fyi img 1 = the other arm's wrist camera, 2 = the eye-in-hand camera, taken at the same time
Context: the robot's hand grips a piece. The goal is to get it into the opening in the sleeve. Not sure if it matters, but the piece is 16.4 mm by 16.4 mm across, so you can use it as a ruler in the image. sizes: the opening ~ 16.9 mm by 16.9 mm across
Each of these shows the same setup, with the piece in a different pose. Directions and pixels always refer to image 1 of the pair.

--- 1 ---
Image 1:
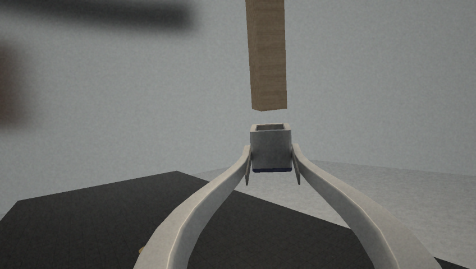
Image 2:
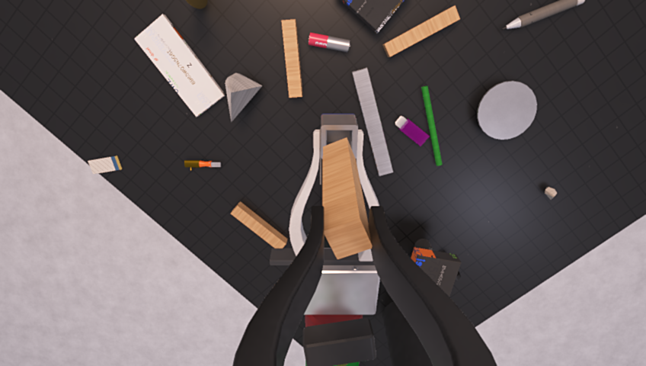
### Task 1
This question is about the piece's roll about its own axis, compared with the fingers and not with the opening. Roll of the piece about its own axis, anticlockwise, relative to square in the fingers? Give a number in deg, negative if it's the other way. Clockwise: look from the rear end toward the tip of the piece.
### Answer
23

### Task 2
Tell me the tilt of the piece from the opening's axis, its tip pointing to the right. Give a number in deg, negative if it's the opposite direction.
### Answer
0

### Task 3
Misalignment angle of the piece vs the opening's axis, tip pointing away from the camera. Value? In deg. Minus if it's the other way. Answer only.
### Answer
0
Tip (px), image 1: [268, 108]

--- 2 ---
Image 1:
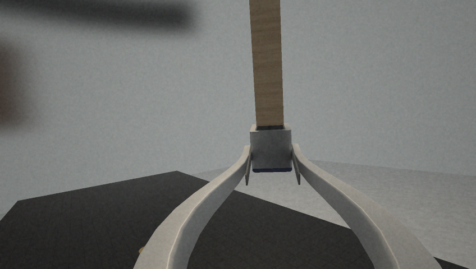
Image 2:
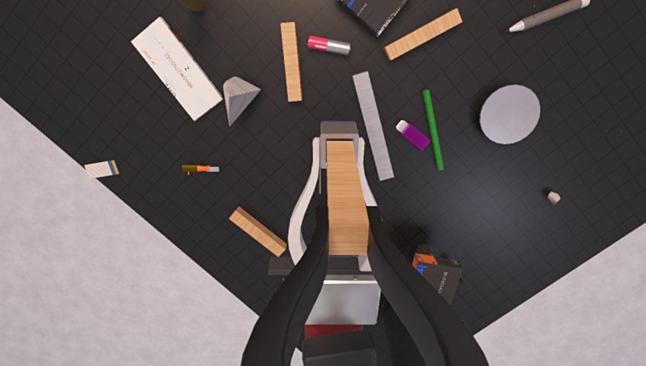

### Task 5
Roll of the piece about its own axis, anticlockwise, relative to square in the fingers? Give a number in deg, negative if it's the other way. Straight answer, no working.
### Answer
0

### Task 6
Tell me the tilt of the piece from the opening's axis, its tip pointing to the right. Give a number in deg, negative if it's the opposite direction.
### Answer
0

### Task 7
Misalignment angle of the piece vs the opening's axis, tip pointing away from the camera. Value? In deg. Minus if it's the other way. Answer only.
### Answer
0
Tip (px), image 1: [269, 123]

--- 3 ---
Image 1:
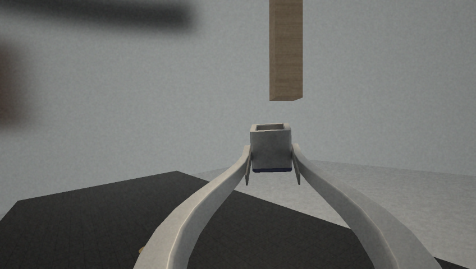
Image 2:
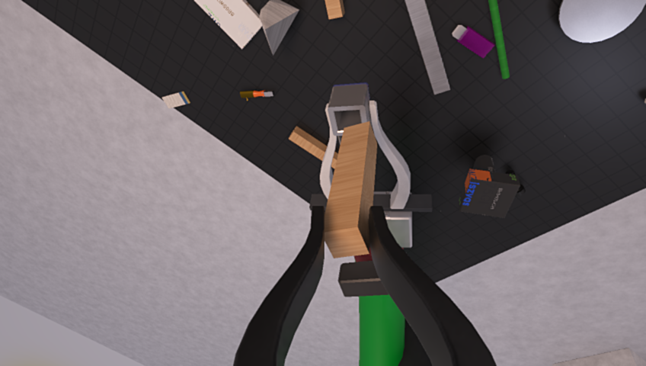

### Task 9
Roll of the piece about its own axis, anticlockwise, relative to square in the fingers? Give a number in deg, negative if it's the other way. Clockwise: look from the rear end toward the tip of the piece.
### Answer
21

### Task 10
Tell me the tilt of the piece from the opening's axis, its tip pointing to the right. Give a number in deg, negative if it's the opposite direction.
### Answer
-2

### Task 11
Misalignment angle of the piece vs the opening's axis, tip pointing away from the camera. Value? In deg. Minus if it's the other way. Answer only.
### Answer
-11
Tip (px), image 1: [285, 99]

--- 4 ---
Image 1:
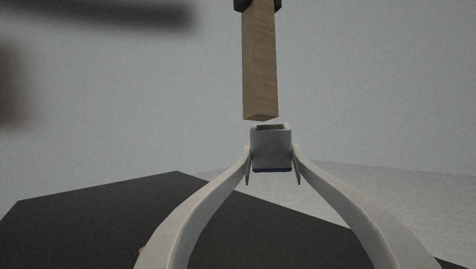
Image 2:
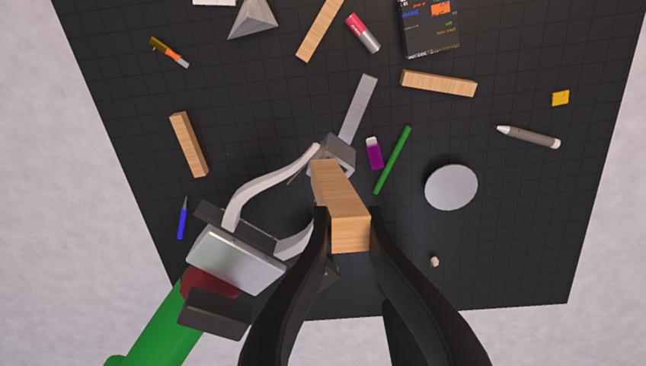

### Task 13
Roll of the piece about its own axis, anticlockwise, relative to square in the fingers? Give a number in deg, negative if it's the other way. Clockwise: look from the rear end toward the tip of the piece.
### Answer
1

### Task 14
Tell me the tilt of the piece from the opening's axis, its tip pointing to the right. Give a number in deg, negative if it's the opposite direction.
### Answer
-1

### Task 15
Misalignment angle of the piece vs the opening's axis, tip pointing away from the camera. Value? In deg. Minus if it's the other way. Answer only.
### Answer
-22
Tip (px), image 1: [260, 118]

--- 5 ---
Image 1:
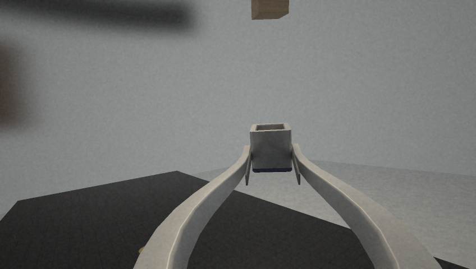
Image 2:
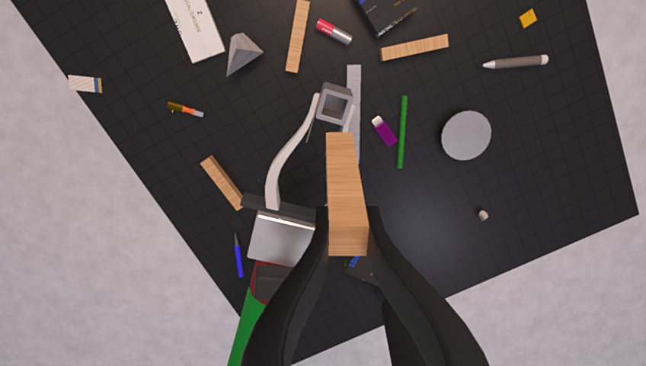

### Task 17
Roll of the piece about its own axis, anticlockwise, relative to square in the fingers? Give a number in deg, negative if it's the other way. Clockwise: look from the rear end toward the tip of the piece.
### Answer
0

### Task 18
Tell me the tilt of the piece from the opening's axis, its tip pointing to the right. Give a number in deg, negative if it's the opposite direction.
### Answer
-2

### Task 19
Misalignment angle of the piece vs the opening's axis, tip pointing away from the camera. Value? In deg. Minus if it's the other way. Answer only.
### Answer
5
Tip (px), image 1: [269, 16]
